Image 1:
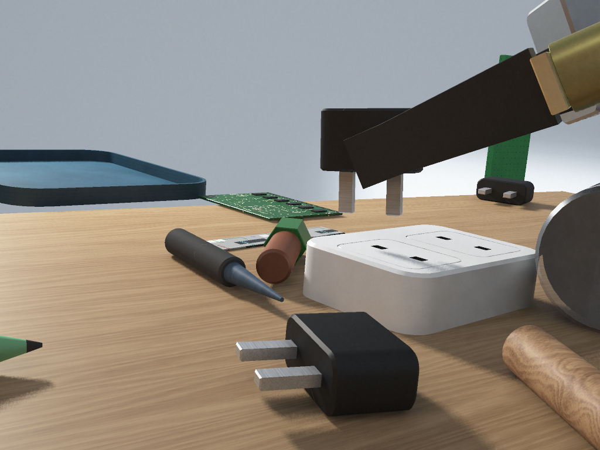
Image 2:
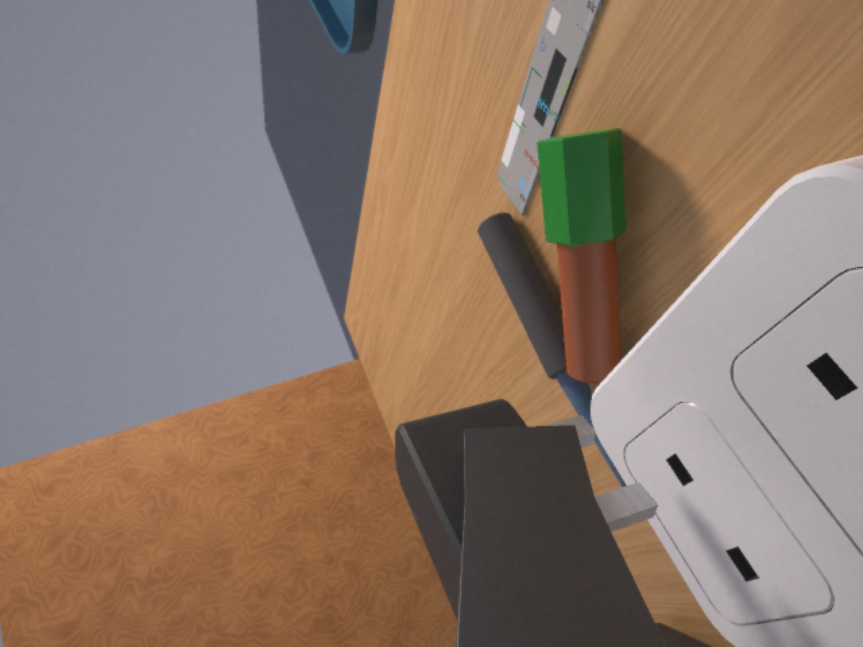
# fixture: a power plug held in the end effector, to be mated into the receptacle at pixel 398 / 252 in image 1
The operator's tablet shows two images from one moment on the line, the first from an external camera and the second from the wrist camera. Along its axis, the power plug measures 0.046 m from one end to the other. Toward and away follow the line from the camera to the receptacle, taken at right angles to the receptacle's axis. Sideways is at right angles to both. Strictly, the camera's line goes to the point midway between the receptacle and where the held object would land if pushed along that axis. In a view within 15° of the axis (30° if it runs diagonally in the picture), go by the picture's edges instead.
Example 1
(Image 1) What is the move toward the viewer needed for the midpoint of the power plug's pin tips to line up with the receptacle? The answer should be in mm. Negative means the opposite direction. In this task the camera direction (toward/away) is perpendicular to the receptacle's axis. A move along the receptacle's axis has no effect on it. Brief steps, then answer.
Image 1: tip at (370, 214), receptacle at (398, 252)
Image 2: tip at (616, 461), receptacle at (709, 515)
Let g be the gap along the axis, d the offset away from image 1's camera, and s the offset to the right in image 1
s ≈ -14.0 mm
In image 1 it looks 15.6 mm out along the axis: 0.98 g + 0.22 d = 15.6
In image 2 it looks 10.3 mm out along the axis: 0.8 g - 0.48 d - 0.37 s = 10.3
Solving: g = 13.3 mm, d = 11.5 mm
So: 11.5
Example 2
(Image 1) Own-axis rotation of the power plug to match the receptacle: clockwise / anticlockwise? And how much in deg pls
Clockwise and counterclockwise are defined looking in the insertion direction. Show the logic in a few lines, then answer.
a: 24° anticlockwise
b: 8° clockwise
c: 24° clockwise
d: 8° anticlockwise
Across its tip, its midline runs from (340, 212) to (401, 216)
Matched to the receptacle, that would run from (346, 211) to (394, 217)
So it's rolled about 24° anticlockwise
So: c
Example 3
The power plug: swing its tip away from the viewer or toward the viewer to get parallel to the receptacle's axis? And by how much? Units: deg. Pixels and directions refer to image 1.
4° away
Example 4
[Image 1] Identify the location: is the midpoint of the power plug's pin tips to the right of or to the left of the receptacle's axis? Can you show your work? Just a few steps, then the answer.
Tip at (370, 214), receptacle at (398, 252)
Gap along the axis ≈ 13.4 mm
Pushed straight in, it lands at (367, 243)
Its miss has a component of 32.3 px to the left
Scale that way ≈ 2.3 px/mm
Offset = 32.3 / 2.3 = 14.0 mm
So: left
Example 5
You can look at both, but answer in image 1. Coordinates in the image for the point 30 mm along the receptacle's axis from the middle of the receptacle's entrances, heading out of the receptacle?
(406, 183)
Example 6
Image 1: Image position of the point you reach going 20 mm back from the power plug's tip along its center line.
(371, 169)
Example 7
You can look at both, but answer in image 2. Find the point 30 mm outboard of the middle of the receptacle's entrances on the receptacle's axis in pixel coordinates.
(602, 572)
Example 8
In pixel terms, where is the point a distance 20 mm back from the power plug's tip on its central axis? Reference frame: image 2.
(539, 485)
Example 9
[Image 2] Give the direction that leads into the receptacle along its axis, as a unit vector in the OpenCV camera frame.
[0.90, -0.27, 0.35]
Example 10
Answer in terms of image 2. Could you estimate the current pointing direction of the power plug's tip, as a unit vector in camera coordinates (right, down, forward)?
[0.93, -0.18, 0.31]
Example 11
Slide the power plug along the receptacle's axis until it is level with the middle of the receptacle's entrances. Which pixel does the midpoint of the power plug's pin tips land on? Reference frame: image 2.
(660, 441)
